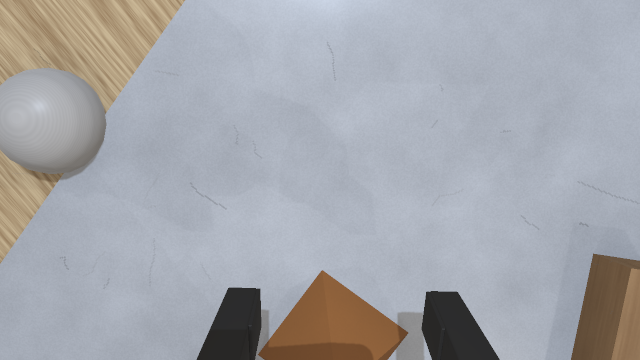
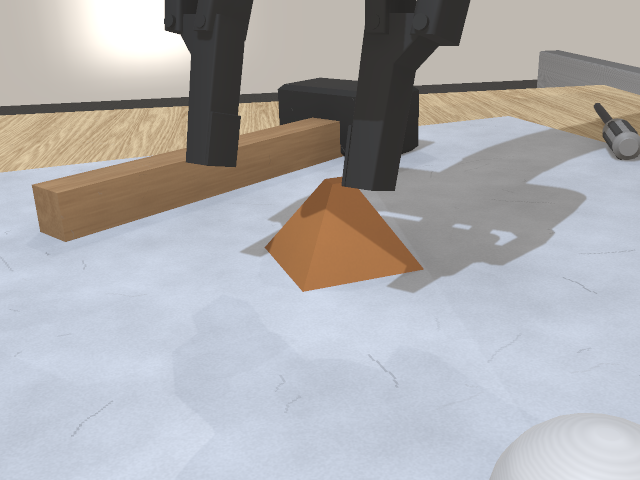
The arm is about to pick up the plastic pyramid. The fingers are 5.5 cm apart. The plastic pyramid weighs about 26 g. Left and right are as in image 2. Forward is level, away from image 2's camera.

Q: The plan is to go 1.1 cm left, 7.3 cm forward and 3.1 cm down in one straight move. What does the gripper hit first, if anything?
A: The plastic pyramid
